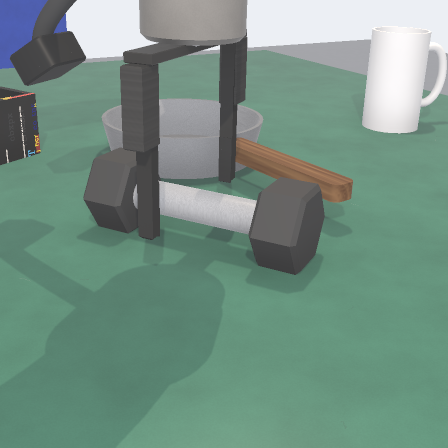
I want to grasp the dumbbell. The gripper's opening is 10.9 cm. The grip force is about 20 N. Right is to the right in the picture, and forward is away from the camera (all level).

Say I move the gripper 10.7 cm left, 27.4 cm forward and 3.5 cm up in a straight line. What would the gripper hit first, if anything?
The dumbbell
